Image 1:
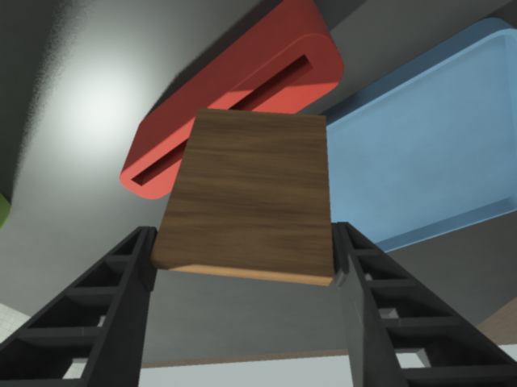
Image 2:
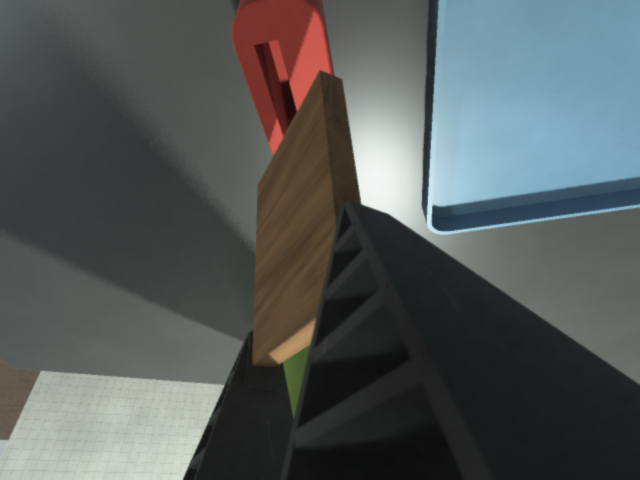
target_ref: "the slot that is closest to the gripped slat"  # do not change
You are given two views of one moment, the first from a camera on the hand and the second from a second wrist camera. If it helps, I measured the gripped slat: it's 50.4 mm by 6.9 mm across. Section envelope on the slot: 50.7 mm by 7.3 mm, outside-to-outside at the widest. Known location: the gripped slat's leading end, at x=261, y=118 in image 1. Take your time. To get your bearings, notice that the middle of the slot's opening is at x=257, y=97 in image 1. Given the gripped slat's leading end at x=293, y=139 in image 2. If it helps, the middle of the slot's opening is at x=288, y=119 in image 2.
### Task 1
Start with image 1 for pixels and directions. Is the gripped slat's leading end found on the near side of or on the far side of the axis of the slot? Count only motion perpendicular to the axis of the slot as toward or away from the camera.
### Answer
far side
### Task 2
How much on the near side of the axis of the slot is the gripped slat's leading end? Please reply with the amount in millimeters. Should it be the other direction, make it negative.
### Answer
-2
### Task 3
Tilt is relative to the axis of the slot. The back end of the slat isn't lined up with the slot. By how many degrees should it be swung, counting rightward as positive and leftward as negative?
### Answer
+8°
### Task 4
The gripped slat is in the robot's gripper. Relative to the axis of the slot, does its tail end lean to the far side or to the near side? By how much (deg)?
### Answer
5° to the far side
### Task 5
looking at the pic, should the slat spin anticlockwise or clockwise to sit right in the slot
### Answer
anticlockwise
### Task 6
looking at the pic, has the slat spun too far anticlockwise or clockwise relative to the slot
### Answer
clockwise
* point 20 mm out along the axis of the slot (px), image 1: x=258, y=126
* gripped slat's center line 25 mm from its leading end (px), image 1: x=254, y=165
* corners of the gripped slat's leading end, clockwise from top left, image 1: x=198, y=107, x=325, y=115, x=322, y=128, x=201, y=120
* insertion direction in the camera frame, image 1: [-0.03, -0.76, 0.65]
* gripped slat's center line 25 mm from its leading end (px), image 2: x=296, y=201
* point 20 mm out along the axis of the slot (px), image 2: x=286, y=154
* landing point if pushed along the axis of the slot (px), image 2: x=294, y=117
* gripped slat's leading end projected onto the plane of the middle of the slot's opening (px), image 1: x=260, y=100
